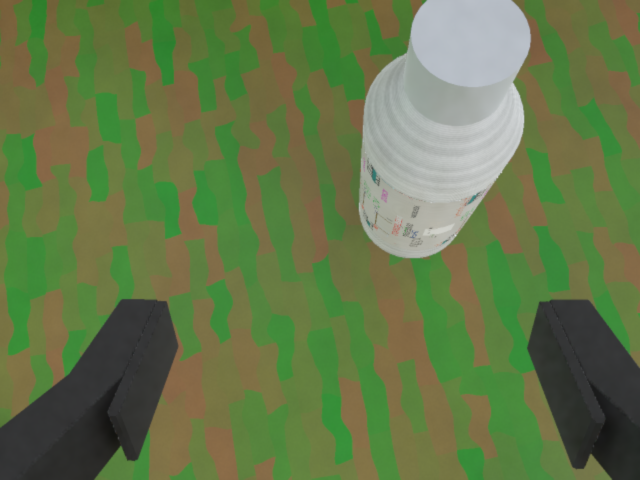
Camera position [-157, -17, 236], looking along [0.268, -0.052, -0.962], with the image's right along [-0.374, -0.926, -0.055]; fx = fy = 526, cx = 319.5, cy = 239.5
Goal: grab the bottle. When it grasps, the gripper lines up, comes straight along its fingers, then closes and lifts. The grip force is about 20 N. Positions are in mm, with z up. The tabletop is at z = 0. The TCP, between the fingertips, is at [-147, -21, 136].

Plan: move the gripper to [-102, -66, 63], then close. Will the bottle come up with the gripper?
Yes
